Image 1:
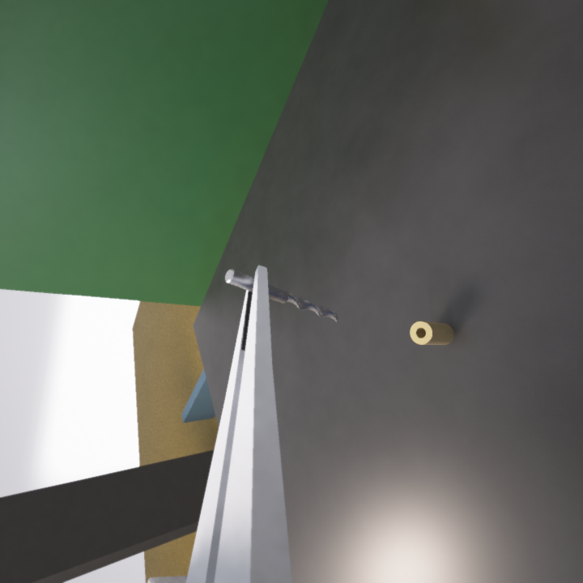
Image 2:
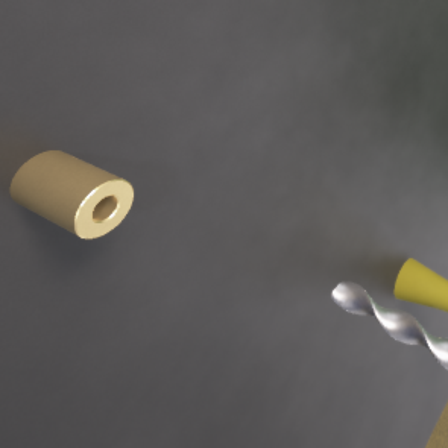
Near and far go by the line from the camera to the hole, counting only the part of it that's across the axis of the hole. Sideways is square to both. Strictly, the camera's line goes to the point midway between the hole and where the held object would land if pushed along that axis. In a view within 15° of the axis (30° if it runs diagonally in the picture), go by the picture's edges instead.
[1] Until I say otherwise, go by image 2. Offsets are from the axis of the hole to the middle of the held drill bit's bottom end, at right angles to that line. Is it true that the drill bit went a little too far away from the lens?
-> Yes
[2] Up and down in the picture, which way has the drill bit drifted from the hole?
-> Up
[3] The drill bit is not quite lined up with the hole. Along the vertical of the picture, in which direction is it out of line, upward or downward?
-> Upward
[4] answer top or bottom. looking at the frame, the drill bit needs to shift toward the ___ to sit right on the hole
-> bottom
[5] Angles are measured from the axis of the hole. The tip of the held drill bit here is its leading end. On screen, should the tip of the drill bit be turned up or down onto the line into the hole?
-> down
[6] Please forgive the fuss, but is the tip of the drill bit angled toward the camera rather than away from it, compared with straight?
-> Yes
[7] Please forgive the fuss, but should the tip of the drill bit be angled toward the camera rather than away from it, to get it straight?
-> No
